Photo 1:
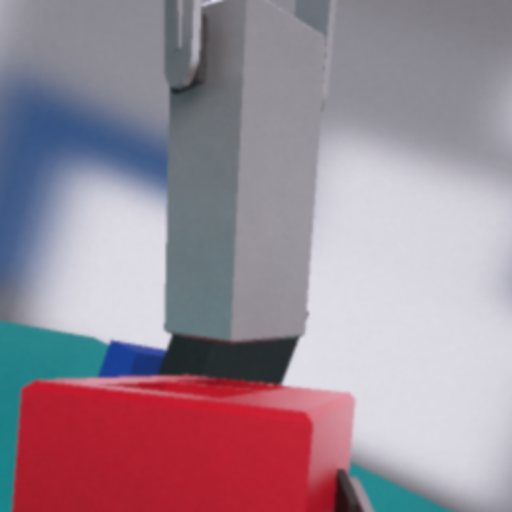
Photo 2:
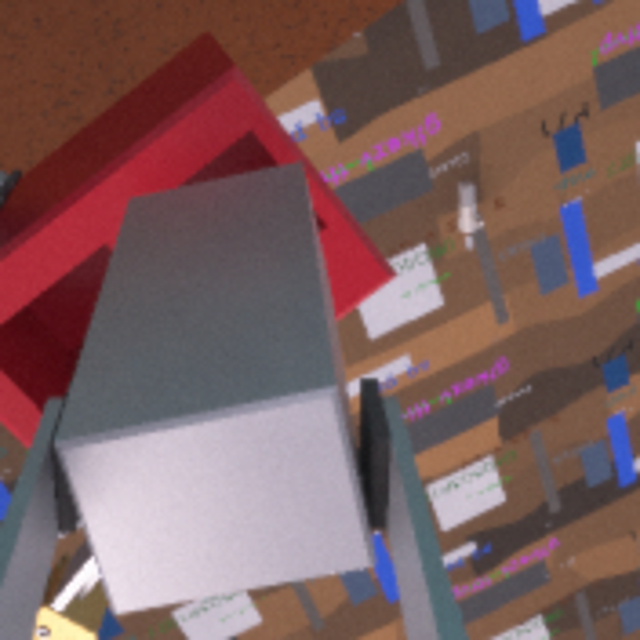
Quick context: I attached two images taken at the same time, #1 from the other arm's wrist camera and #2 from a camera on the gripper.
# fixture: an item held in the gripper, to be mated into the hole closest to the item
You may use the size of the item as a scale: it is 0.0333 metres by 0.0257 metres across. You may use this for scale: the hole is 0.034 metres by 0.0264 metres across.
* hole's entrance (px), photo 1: (236, 384)
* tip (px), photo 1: (236, 335)
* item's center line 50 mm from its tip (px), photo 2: (225, 370)
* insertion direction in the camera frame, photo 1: [-0.09, 1.00, 0.04]
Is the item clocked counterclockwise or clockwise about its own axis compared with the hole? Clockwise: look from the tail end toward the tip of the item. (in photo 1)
clockwise
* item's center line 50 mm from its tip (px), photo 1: (244, 154)
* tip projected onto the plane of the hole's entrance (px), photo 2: (224, 219)
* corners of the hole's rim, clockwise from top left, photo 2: (119, 232), (251, 129), (327, 226), (199, 325)
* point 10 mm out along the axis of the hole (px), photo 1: (239, 349)
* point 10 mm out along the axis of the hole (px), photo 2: (229, 243)
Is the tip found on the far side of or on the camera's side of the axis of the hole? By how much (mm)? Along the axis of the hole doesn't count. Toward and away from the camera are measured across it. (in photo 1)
far side, 2 mm
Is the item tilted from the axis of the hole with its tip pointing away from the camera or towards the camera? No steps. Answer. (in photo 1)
away
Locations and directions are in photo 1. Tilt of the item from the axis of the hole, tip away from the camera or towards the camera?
away
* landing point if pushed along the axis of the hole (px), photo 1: (231, 383)
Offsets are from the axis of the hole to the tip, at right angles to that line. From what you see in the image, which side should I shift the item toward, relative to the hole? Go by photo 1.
The right
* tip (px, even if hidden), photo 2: (231, 239)
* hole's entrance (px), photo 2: (224, 229)
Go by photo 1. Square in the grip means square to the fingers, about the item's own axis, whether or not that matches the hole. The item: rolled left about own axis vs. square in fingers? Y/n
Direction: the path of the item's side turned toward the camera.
no
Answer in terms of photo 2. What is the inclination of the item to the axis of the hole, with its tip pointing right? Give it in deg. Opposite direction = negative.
8.2
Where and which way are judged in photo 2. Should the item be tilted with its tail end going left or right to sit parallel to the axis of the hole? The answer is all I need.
right
